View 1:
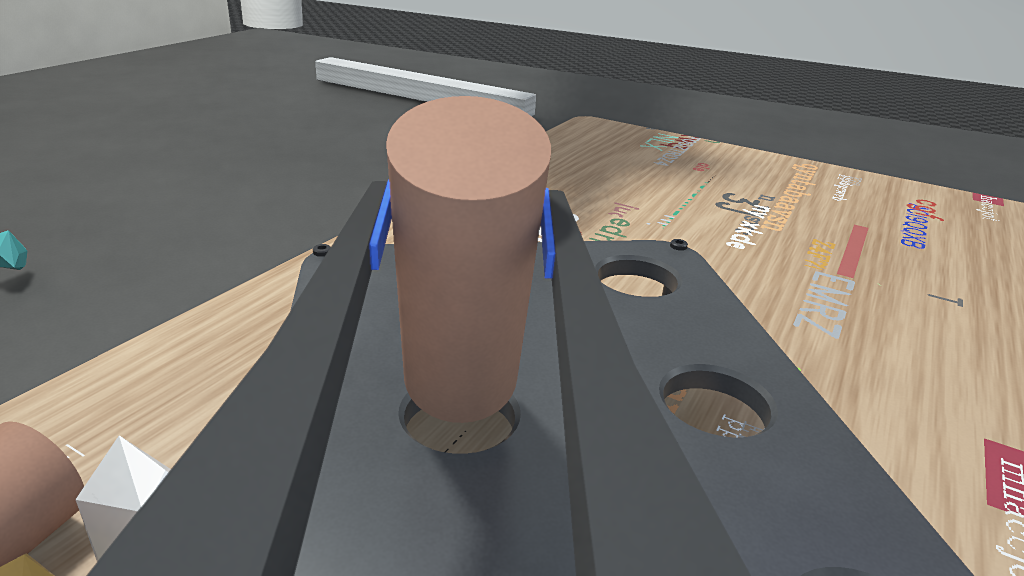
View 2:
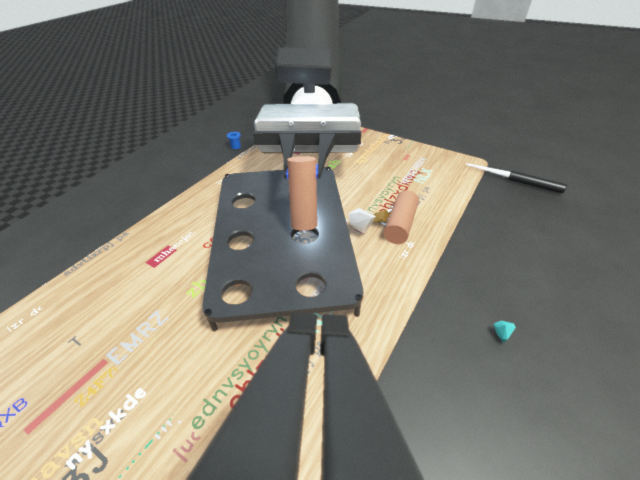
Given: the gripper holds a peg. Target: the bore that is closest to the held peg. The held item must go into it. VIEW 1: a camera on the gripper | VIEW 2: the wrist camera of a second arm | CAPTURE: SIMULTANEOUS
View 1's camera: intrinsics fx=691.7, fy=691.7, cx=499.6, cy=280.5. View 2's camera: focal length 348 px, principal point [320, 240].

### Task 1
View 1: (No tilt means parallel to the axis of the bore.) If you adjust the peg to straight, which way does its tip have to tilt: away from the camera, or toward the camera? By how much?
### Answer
Toward the camera, 20 degrees

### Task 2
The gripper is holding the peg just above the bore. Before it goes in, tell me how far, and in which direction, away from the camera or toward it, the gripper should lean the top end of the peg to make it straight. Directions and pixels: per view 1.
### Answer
20 degrees, away from the camera
